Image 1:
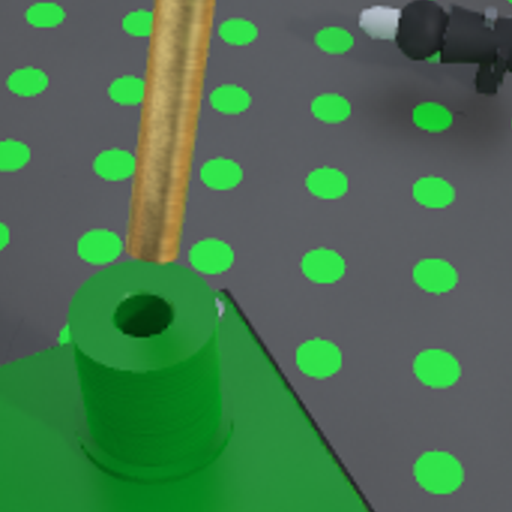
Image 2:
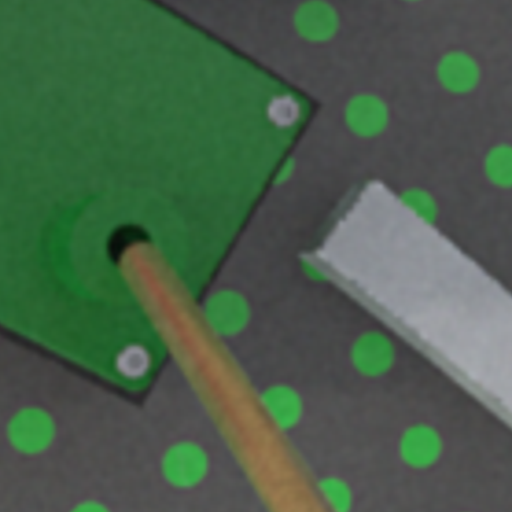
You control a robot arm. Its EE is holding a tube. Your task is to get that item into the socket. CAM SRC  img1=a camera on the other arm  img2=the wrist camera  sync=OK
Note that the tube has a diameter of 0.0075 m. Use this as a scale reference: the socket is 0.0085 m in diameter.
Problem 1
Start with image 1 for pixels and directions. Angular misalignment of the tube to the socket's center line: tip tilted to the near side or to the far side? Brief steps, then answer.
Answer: If it were straight, the tube would be seen about 46° from end-on
It's seen about 68° from end-on
Its rear end leans 68 - 46 = 22° to the far side, so its tip points to the near side
So: Near side
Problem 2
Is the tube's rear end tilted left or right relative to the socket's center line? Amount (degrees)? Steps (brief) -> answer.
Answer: Tip at (151, 251)
20 mm back along its center line: (170, 108)
If it were straight, that would be at (140, 135)
The difference has a component of 34.3 px right
At about 7.86 px/mm, that's 34.3 / 7.86 = 4.4 mm
Its rear end leans asin(4.4 / 20) = 13° that way, so its tip points left
So: 13° right
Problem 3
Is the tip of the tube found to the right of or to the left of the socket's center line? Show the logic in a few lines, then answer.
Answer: Tip at (151, 251), socket at (143, 313)
Gap along the axis ≈ 10.2 mm
Pushed straight in, it lands at (156, 302)
Its miss has a component of 14.9 px right
Scale that way ≈ 6.87 px/mm
Offset = 14.9 / 6.87 = 2.2 mm
So: Right
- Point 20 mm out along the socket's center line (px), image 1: (131, 209)
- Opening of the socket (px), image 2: (130, 246)
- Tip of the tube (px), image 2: (141, 262)
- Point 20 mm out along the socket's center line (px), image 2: (157, 246)
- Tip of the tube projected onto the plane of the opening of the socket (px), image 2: (128, 261)
